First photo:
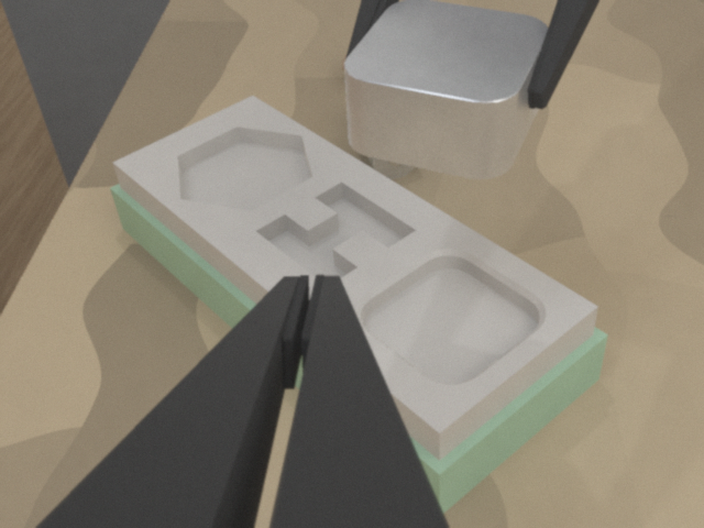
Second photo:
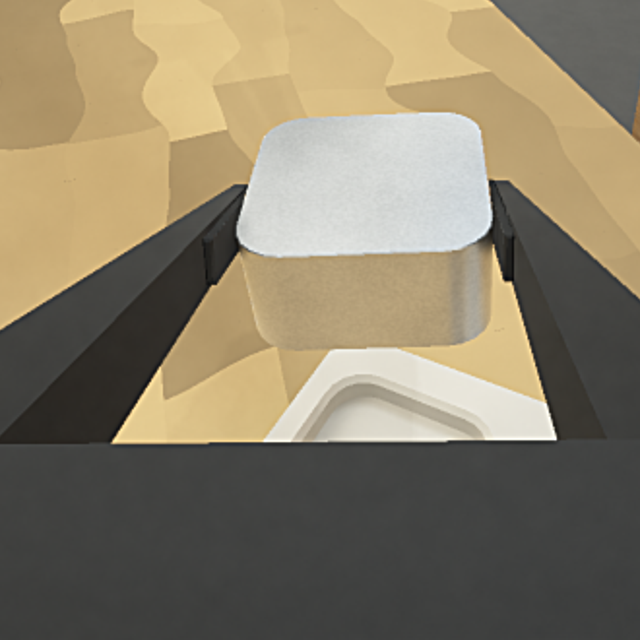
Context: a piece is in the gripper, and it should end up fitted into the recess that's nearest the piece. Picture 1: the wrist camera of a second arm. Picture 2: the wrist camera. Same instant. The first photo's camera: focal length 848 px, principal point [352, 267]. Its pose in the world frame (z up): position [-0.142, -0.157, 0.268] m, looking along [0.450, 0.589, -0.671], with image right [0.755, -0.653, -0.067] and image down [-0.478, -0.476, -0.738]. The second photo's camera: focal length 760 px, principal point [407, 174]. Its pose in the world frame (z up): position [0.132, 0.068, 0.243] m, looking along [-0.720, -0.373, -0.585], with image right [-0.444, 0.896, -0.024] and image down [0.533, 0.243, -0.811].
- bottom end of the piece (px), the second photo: [376, 266]
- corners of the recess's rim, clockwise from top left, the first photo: [347, 310], [448, 244], [553, 311], [450, 391]
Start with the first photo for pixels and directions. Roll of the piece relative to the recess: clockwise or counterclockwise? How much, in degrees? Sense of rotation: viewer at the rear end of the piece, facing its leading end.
26° counterclockwise
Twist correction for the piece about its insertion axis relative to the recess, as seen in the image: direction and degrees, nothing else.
clockwise 26°
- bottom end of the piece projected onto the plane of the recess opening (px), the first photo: [444, 306]
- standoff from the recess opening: 81.3 mm
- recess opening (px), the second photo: [381, 465]
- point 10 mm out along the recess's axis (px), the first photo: [449, 291]
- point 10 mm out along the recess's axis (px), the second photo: [379, 445]
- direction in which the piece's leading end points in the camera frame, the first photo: [0.05, 0.72, 0.69]
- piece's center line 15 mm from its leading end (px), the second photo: [371, 215]
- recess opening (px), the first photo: [449, 311]
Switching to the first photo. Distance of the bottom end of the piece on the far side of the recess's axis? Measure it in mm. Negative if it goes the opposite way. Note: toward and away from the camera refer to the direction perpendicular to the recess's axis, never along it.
2.3
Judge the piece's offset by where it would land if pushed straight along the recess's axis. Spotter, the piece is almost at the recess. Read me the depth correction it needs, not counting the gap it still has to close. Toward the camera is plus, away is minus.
+2.3 mm
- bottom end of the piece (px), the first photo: [445, 121]
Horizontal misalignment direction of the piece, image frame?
left
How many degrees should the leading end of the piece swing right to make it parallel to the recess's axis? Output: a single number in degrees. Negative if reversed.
1
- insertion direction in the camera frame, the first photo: [0.07, 0.74, 0.67]
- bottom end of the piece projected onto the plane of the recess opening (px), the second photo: [389, 470]
